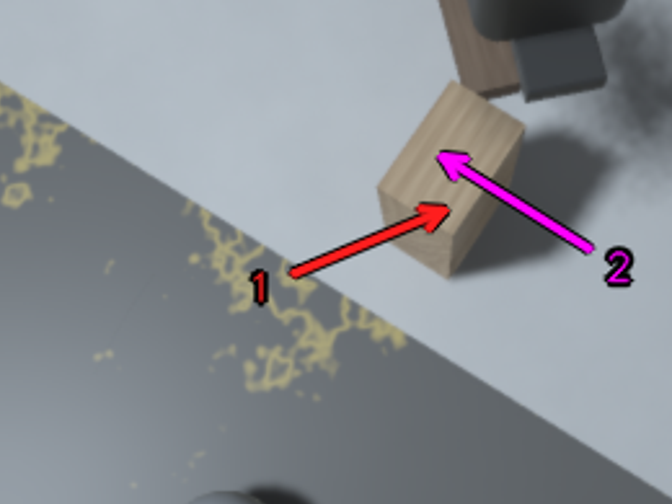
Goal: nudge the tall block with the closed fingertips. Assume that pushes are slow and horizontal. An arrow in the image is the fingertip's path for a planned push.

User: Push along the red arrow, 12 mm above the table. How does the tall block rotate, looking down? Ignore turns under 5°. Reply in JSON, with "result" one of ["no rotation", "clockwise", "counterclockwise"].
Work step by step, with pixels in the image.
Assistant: The push goes from (294, 273) to (444, 210).
In the image, it goes mostly right.
The center of mass is at (449, 189). Projected to the push's height, it's at (448, 209).
The push's line passes through the center of mass.
Pushing right, through the center of mass, slides it with almost no turn.
Answer: {"result": "no rotation"}
